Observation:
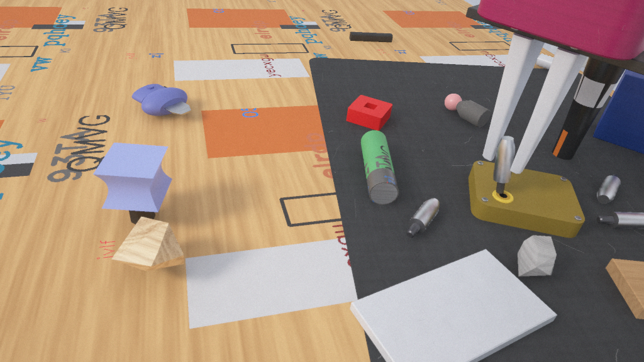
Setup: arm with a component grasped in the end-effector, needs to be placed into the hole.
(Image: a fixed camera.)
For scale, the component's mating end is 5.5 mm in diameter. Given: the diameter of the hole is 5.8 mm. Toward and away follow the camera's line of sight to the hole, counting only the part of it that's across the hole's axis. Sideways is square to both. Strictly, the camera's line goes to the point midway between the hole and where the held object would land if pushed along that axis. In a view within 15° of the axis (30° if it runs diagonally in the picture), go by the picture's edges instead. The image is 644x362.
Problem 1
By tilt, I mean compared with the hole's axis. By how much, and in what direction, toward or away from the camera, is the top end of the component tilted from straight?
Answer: 3.4° away from the camera
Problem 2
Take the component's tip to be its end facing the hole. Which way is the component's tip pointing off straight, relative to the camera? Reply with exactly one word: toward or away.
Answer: toward
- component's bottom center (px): [499, 192]
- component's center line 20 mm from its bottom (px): [503, 167]
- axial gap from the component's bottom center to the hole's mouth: 0.5 mm
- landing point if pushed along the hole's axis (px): [499, 193]
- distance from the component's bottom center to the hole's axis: 3.2 mm
